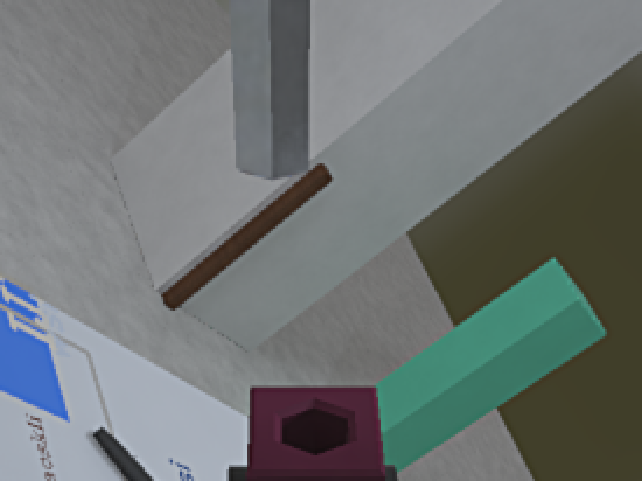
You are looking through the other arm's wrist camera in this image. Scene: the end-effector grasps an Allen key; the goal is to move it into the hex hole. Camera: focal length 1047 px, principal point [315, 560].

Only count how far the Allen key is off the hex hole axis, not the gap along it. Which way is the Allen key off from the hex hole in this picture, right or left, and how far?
Left, 2.9 mm
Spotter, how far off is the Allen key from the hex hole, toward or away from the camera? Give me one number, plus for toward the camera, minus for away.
-1.2 mm
